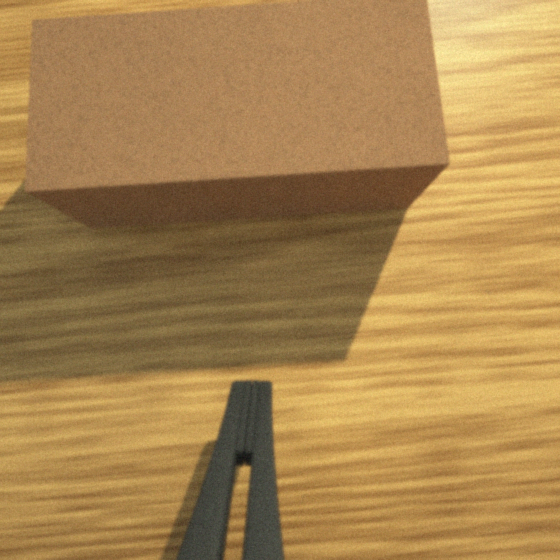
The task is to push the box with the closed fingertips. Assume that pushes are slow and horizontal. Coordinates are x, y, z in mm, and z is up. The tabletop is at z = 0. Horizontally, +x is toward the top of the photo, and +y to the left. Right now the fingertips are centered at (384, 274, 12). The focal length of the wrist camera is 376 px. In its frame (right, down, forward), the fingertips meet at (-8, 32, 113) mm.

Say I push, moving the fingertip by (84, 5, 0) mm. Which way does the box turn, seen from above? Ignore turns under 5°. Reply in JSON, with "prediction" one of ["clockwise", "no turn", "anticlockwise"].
{"prediction": "no turn"}
